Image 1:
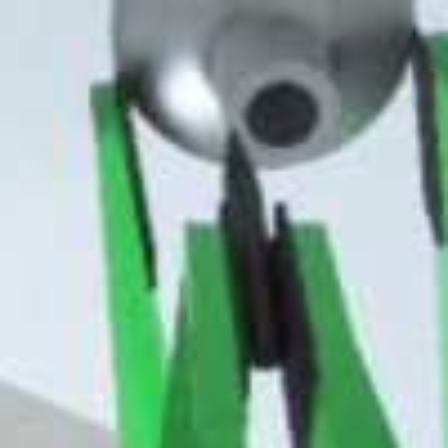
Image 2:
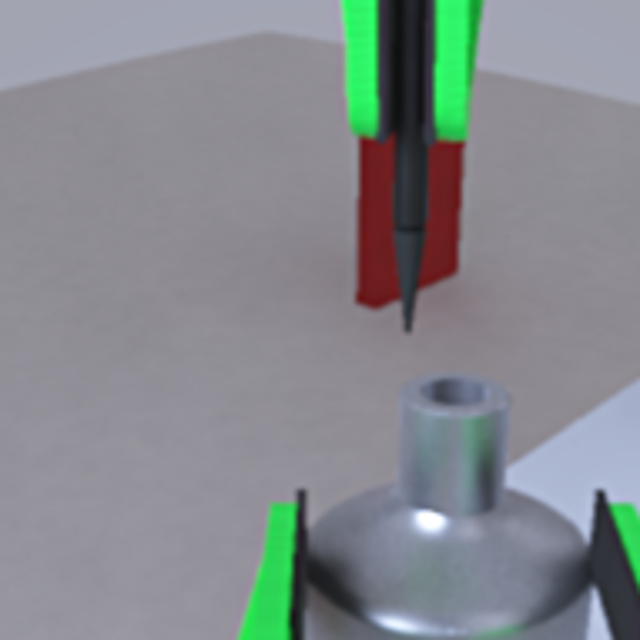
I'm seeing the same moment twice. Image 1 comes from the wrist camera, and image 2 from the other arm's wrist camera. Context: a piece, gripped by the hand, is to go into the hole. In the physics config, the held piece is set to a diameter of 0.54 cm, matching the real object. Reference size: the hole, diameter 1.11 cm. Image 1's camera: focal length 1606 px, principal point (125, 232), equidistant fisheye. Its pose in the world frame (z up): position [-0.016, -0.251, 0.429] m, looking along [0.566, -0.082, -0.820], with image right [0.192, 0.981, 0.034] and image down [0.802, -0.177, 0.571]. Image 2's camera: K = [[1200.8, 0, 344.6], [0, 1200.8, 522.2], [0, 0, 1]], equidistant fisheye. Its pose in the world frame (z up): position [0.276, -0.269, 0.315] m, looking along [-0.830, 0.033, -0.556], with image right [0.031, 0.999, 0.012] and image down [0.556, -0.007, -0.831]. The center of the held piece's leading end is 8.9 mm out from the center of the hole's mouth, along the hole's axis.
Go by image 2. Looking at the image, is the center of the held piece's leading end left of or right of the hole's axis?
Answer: left
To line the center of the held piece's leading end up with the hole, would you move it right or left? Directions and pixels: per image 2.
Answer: right
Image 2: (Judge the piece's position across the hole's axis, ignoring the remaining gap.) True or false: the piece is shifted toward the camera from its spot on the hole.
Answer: False
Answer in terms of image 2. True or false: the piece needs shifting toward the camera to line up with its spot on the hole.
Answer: True
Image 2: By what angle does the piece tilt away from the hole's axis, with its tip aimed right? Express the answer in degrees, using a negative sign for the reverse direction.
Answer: 0
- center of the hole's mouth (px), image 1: (281, 115)
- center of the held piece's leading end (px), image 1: (232, 129)
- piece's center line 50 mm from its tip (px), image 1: (261, 327)
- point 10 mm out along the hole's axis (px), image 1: (288, 146)
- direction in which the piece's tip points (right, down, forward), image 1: [-0.01, -0.51, 0.86]
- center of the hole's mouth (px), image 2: (455, 391)
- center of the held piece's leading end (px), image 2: (407, 331)
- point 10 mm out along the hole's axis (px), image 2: (457, 332)
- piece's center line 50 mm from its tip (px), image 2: (413, 14)
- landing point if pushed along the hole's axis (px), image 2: (406, 383)
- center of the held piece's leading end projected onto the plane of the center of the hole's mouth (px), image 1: (228, 101)
